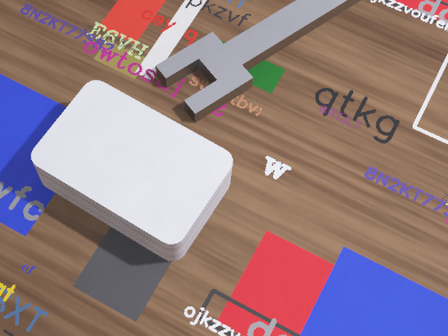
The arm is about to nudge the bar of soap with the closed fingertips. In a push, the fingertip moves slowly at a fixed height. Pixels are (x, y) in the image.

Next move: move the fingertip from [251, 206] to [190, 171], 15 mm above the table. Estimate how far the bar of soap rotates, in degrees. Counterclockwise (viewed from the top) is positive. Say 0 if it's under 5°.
9
